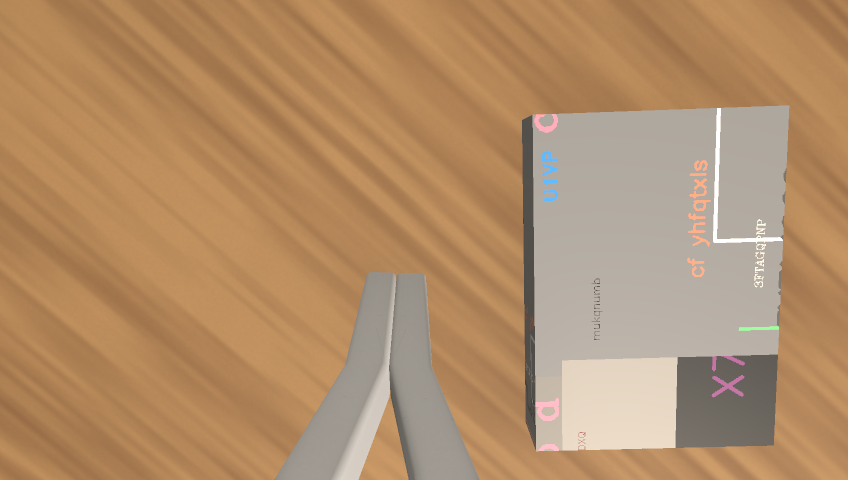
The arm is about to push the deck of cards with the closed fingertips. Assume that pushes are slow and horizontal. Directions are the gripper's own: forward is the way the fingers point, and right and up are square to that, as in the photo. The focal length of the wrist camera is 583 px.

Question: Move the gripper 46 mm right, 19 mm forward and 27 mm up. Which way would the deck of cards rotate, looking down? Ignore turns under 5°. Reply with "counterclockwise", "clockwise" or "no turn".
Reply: clockwise
